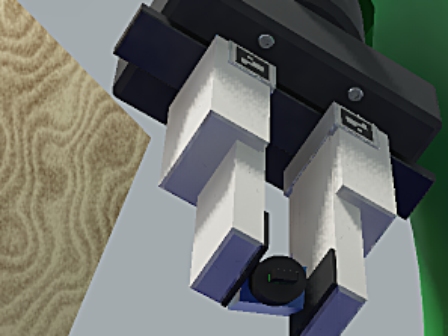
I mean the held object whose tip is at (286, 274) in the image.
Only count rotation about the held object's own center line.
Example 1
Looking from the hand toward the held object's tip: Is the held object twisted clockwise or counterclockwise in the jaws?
Clockwise
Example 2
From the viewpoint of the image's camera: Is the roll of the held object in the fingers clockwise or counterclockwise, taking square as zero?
Counterclockwise
